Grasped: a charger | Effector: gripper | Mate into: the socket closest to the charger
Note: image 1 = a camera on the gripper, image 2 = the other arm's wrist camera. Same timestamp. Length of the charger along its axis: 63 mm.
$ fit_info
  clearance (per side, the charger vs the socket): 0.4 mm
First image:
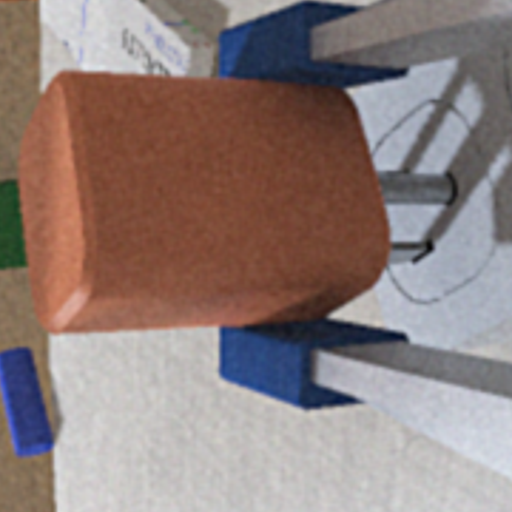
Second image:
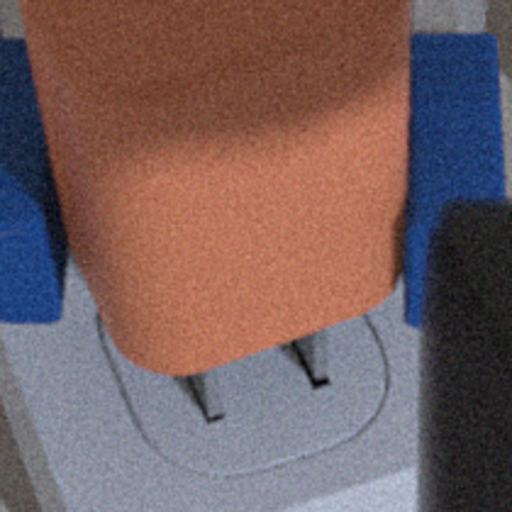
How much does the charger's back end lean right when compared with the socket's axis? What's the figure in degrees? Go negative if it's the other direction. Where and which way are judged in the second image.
-5.0
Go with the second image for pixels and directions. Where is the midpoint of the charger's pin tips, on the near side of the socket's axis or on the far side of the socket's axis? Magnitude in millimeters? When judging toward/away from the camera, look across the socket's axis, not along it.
Near side, 0.1 mm
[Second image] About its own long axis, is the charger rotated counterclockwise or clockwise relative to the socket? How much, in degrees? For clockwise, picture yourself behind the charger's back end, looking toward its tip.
0.0°
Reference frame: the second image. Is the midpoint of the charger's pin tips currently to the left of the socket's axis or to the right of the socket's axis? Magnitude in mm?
0.0 mm
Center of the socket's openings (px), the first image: [426, 203]
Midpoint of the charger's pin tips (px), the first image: [424, 204]
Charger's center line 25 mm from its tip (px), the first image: [294, 204]
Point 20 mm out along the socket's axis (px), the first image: [325, 215]
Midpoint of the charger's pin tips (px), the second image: [241, 340]
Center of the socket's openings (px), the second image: [240, 342]
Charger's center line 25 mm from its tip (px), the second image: [228, 209]
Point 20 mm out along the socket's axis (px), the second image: [247, 240]
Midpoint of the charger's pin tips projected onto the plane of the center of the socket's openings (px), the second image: [240, 342]
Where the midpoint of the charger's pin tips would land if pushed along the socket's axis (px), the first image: [426, 204]
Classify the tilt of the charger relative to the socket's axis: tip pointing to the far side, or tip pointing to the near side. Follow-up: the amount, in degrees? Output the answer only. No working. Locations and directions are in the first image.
Far side, 0.5°
